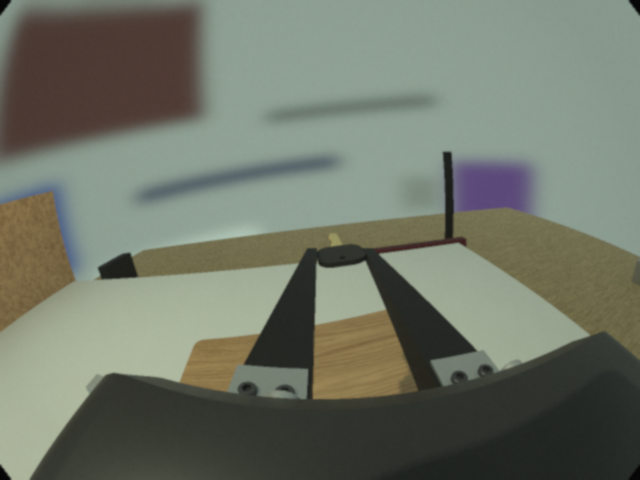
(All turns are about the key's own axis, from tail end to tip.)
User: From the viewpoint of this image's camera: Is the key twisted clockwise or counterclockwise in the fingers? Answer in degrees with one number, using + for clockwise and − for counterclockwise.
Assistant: -7
